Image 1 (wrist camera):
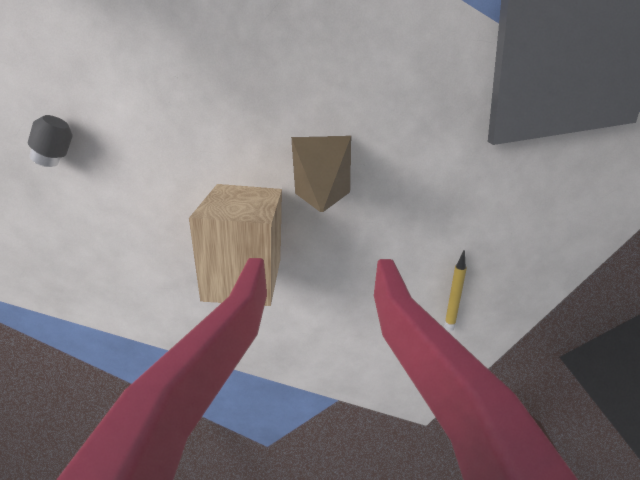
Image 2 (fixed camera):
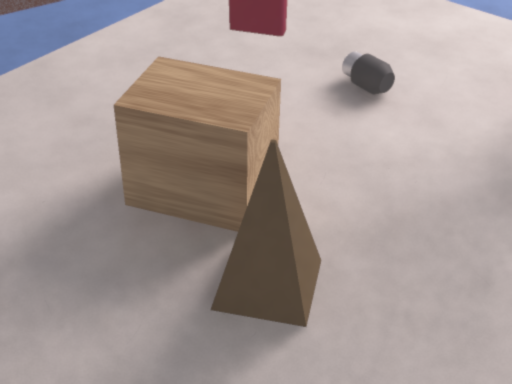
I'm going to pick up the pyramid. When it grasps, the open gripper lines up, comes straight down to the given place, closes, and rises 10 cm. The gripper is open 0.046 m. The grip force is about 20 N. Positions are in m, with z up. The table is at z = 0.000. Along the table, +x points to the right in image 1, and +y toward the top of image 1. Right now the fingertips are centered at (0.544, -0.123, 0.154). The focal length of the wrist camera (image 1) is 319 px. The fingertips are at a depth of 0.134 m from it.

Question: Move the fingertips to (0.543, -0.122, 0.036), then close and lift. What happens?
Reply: It's held firmly, and lifts cleanly.

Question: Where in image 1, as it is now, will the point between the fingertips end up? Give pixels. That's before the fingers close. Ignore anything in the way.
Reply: (319, 181)

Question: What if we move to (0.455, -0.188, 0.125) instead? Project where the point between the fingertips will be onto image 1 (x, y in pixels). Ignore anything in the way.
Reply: (172, 336)

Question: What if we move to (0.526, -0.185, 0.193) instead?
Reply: (274, 457)
